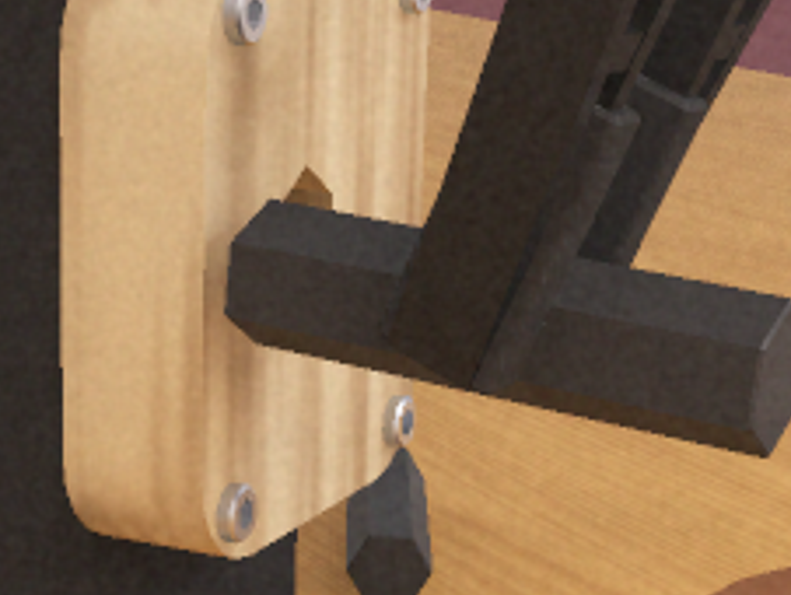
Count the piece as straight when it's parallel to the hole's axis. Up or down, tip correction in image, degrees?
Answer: Down 3.9°
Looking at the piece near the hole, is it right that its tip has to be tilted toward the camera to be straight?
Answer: Yes
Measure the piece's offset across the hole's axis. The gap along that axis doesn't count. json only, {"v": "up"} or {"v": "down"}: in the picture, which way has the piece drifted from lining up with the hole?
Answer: {"v": "down"}
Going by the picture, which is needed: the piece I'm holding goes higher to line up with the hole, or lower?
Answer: higher
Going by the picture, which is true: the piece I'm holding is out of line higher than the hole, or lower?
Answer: lower
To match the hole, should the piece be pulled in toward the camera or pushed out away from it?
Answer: Pushed out
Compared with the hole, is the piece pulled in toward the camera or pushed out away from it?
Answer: Pulled in
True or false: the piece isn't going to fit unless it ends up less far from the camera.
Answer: False
